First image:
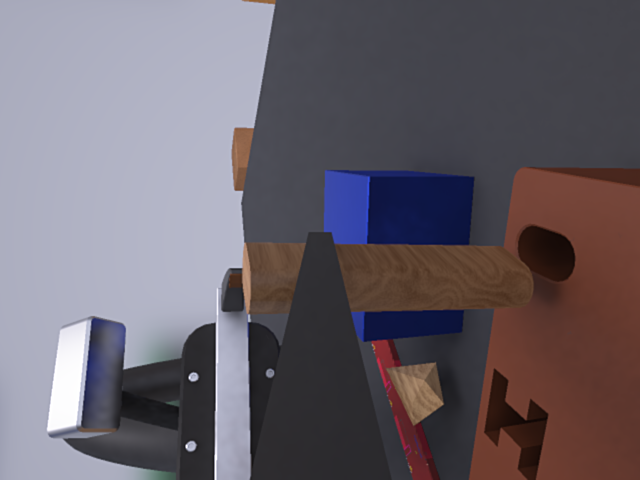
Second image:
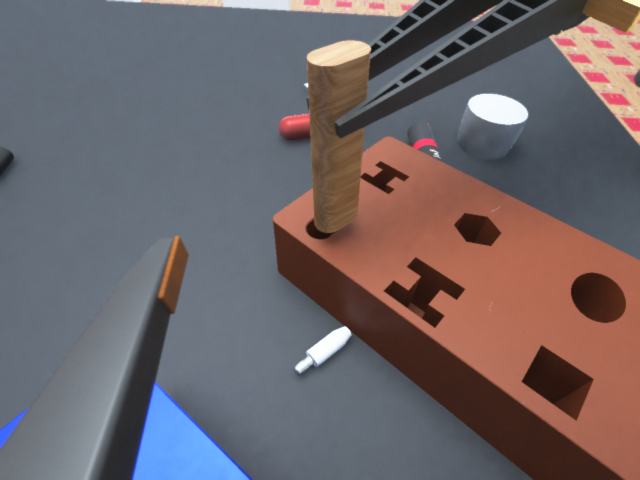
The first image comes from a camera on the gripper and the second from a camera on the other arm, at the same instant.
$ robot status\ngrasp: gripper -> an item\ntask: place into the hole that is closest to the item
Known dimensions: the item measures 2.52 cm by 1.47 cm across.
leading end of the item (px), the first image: x=507, y=275
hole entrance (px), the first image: x=542, y=252
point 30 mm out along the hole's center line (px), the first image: x=460, y=256
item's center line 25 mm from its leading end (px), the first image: x=438, y=276
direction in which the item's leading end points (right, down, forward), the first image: [0.97, 0.02, 0.25]
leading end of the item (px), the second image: x=336, y=218
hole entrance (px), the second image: x=326, y=223
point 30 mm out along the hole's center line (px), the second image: x=328, y=182
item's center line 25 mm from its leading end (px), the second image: x=336, y=181
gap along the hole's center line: 10.8 mm
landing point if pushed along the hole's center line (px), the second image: x=335, y=231
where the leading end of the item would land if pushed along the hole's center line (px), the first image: x=535, y=274
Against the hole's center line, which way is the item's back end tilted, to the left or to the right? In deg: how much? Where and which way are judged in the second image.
3 deg left
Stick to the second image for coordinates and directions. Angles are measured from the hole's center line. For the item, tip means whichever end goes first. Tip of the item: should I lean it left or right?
Left.
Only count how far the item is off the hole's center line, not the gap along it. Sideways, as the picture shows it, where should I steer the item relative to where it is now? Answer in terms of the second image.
Further left
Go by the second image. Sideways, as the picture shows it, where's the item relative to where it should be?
Too far right
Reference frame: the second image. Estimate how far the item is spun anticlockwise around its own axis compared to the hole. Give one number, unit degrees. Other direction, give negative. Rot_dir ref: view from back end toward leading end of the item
-10
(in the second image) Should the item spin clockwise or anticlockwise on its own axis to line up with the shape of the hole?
anticlockwise
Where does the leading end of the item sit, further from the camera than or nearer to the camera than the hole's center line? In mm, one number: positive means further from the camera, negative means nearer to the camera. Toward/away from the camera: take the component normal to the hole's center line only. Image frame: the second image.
-5.9
